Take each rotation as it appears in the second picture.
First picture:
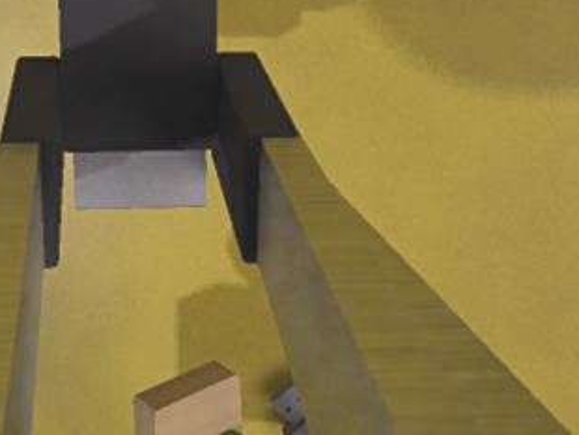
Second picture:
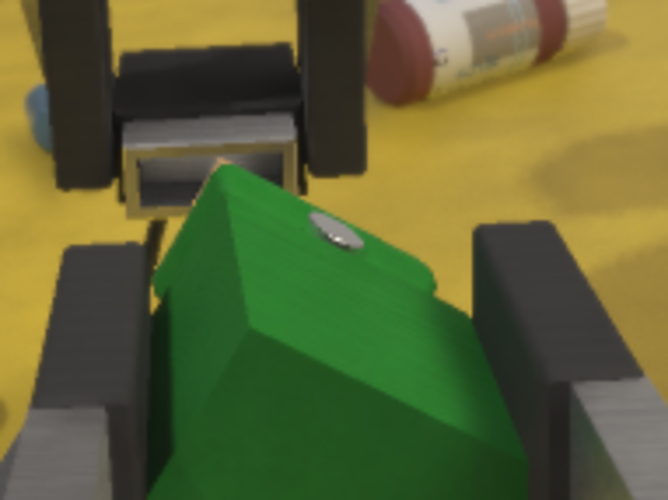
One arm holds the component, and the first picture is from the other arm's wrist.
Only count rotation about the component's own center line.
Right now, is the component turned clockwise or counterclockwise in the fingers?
Clockwise
